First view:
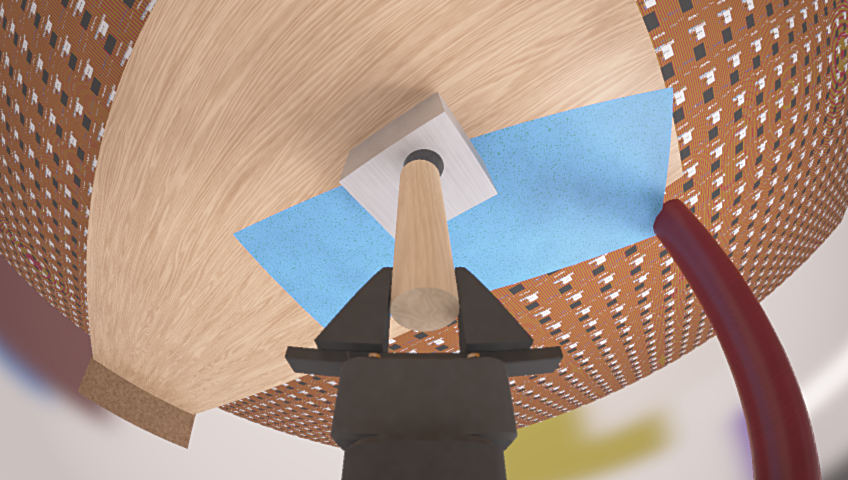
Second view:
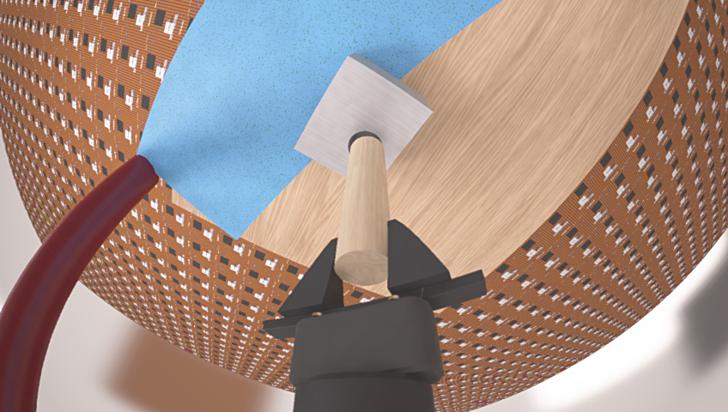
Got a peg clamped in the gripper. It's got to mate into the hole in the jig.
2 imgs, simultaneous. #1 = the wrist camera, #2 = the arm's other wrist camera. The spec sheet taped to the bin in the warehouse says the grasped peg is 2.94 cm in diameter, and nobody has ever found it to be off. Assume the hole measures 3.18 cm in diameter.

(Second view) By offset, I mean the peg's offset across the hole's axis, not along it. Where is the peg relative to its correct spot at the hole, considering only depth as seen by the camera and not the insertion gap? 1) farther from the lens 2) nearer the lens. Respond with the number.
2

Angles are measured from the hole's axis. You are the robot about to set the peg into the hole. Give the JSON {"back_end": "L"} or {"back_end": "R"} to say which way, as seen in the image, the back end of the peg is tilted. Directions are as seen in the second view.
{"back_end": "R"}

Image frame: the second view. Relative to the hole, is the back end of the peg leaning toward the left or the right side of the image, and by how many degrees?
Toward the right side, 3 degrees

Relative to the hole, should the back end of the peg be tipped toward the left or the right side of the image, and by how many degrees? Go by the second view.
Toward the left side, 3 degrees

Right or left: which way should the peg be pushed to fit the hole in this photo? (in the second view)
It should be pushed to the left.

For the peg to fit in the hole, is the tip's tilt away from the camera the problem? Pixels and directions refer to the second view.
No
